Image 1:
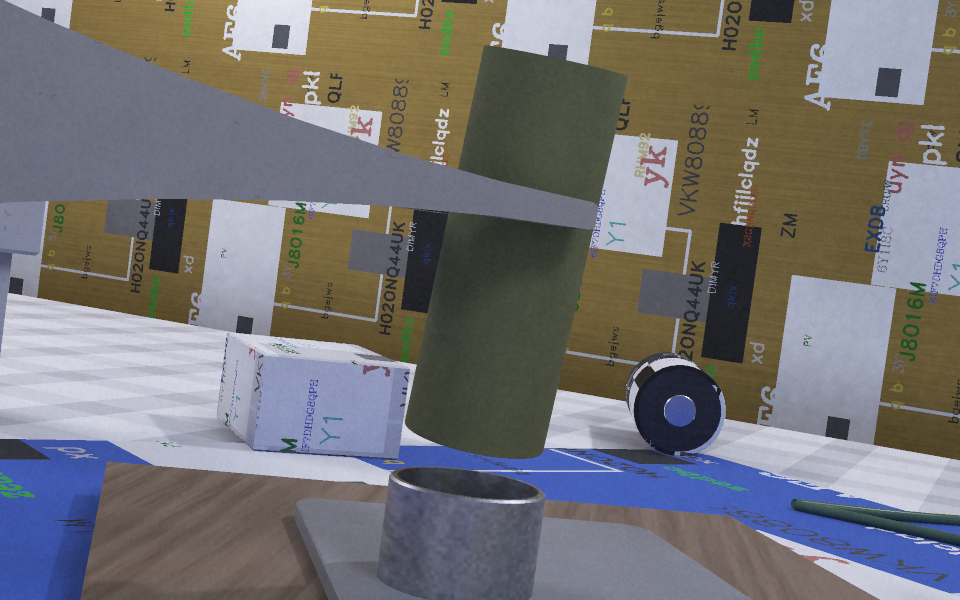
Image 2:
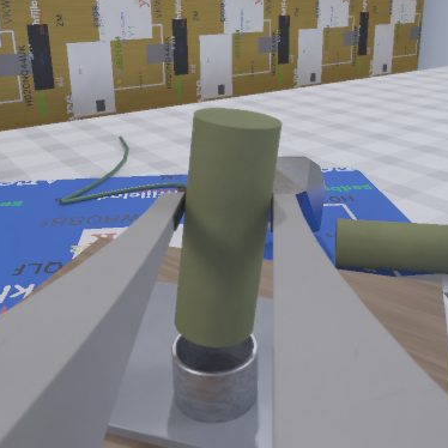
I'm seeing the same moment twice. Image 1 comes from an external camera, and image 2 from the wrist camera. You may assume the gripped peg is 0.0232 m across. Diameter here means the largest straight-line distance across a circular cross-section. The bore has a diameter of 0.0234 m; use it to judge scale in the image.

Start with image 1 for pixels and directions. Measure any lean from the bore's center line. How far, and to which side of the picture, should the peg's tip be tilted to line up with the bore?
5° to the right
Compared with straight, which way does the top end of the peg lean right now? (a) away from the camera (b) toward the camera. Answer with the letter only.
b
